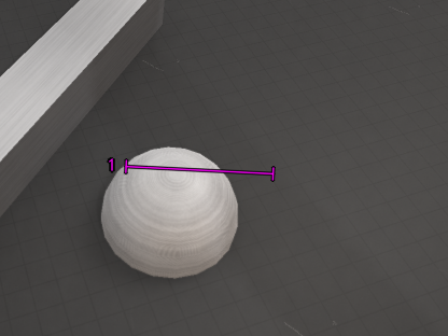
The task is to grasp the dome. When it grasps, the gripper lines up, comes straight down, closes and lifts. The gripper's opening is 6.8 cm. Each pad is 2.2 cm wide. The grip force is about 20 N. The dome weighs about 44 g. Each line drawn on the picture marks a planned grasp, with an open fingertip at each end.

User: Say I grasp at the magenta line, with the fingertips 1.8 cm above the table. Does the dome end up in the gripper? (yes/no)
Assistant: no
